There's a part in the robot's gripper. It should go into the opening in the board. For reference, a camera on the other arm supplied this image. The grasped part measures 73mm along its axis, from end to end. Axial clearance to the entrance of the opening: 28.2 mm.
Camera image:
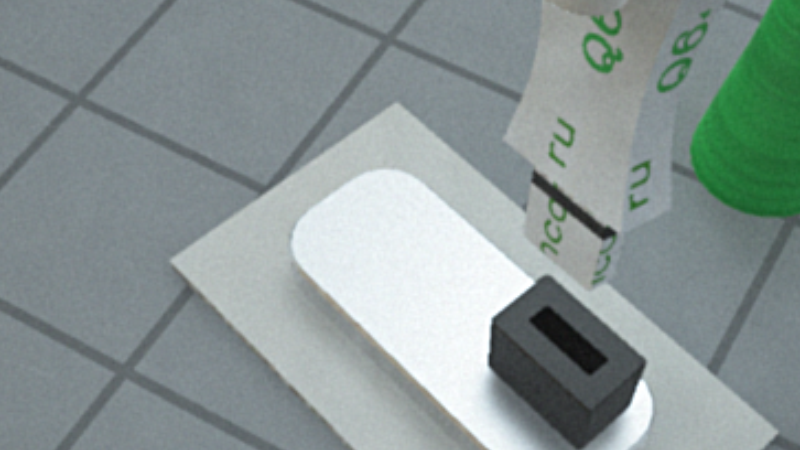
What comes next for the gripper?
Tilt the part's top 14.1° closer to the camera, pivoting on its bottom. Turn it 5.0° counterclockwise, as seen from its top. Move the part 2.7 mm right and 4.3 mm farther from the camera. Then slide it straight in.
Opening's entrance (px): [568, 340]
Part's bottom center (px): [566, 257]
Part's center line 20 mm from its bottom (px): [593, 132]
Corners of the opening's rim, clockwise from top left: [527, 320], [547, 304], [609, 359], [589, 377]
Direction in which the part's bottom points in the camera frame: [-0.09, 0.59, 0.80]
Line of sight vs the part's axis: 49.9°
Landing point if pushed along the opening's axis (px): [547, 359]
